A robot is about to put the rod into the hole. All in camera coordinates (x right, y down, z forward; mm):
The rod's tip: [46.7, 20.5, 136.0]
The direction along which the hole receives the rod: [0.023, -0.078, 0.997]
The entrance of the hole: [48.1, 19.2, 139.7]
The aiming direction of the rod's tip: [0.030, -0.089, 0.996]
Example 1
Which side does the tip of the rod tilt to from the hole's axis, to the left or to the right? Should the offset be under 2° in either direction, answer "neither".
neither
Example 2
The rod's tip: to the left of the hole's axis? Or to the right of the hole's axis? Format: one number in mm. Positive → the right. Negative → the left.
-1
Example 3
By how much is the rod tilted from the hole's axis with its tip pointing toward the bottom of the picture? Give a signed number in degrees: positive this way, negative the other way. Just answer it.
-1
